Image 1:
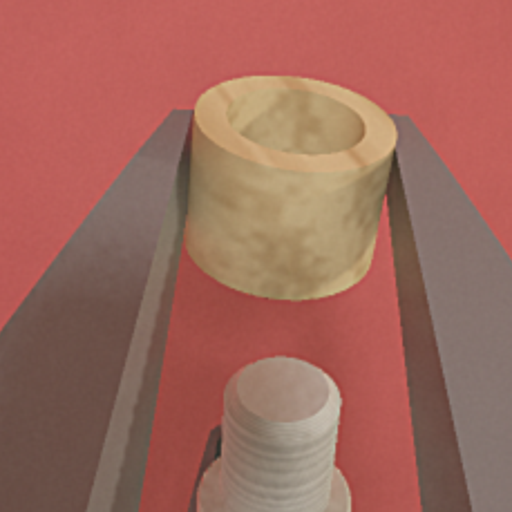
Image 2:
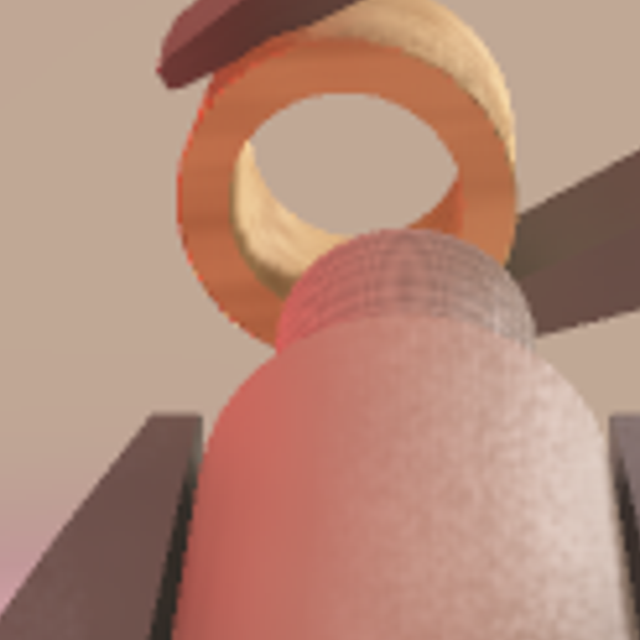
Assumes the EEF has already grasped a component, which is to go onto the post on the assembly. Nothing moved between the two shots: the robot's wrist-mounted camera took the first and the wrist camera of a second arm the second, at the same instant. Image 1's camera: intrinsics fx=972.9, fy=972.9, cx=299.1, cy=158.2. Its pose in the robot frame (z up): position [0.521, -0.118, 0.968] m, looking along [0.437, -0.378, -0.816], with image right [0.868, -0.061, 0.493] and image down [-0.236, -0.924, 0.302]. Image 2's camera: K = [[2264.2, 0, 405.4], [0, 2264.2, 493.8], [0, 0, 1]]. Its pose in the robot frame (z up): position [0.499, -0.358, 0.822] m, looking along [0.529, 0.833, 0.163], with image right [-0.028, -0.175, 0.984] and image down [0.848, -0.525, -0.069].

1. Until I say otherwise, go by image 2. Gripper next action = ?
Swing the component's back end 3 deg closer to the camera, pivoting on its leading end. Shift the component 5 mm right. Then guide it straight on.
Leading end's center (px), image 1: [278, 242]
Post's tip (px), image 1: [283, 388]
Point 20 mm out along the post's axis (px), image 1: [291, 288]
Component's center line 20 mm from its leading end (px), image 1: [295, 126]
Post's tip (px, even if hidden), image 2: [405, 336]
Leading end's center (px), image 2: [346, 208]
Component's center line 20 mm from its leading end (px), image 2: [356, 138]
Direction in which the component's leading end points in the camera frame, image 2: [-0.03, 0.44, -0.90]
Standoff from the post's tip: 25 mm
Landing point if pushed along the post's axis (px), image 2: [338, 336]
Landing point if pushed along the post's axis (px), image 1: [269, 368]
